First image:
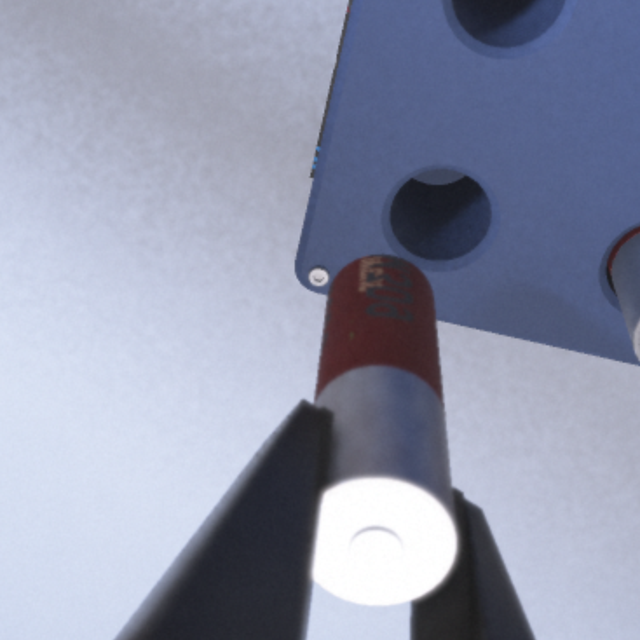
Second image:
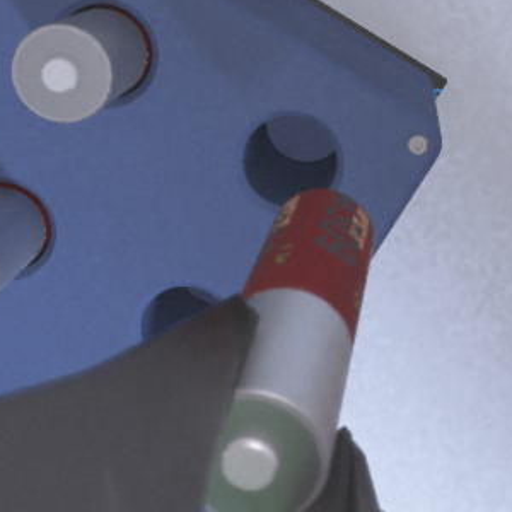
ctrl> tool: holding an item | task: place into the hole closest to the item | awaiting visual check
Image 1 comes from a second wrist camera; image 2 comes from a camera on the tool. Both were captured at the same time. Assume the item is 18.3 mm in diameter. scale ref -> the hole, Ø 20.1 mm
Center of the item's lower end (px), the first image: (380, 303)
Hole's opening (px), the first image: (440, 219)
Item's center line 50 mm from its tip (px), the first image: (377, 470)
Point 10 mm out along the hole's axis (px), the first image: (441, 243)
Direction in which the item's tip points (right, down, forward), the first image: [0.07, -0.46, 0.89]
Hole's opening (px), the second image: (289, 164)
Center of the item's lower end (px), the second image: (323, 236)
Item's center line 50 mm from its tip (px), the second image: (273, 390)
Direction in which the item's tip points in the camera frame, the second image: [0.05, -0.27, 0.96]
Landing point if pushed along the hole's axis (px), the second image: (335, 182)
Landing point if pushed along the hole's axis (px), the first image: (386, 215)
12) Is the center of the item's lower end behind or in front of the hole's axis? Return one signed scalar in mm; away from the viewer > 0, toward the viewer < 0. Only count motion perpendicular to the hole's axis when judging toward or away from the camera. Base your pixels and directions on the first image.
-1
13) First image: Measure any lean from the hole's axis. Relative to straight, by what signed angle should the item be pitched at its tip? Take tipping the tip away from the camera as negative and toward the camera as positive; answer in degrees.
+5°
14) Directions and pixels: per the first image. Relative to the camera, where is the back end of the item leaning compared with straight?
Toward the camera
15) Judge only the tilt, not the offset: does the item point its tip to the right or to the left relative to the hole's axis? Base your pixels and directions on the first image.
Left
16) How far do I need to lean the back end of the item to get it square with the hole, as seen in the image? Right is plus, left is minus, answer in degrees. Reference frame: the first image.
-2°
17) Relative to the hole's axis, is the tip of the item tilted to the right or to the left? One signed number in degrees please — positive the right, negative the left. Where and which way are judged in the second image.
+2
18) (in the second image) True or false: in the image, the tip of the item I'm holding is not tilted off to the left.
True
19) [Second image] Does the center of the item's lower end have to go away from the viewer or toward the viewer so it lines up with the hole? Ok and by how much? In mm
Toward, 1 mm
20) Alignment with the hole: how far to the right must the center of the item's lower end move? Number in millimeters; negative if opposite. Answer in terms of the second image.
-11
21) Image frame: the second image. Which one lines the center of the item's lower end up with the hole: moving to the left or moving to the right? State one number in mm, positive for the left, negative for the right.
+11
